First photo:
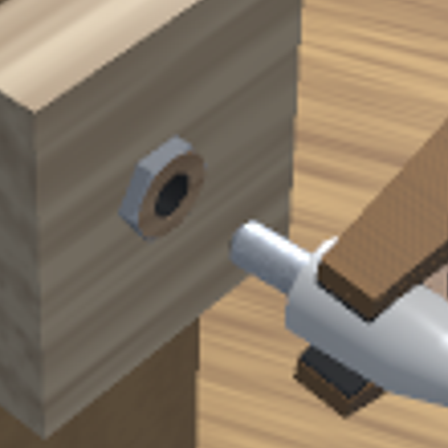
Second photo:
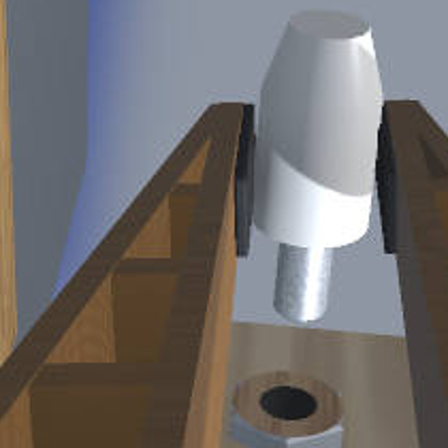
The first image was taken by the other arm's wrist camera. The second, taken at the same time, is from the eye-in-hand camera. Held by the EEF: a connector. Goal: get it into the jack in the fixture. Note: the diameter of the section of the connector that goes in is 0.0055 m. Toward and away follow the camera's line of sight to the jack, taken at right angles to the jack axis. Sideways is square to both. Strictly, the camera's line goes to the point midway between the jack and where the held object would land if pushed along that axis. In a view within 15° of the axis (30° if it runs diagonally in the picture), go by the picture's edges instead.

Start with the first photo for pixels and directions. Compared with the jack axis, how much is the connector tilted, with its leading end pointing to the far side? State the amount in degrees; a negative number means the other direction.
-3
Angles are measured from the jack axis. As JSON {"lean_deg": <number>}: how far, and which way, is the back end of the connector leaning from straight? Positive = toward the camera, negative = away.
{"lean_deg": -3}
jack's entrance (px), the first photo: (171, 195)
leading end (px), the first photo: (239, 239)
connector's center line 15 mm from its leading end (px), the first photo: (345, 302)
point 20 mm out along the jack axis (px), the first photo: (302, 280)
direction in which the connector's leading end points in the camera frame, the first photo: [-0.75, -0.39, 0.54]
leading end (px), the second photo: (299, 312)
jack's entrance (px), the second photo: (288, 403)
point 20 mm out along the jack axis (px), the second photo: (309, 228)
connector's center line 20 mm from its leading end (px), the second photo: (317, 135)
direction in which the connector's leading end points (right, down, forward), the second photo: [-0.10, 0.95, 0.28]
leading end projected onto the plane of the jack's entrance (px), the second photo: (288, 403)
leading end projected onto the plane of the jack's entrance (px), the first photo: (171, 195)
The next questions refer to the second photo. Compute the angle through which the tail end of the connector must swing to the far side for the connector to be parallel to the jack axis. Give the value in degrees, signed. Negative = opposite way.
3
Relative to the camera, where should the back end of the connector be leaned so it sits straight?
Away from the camera
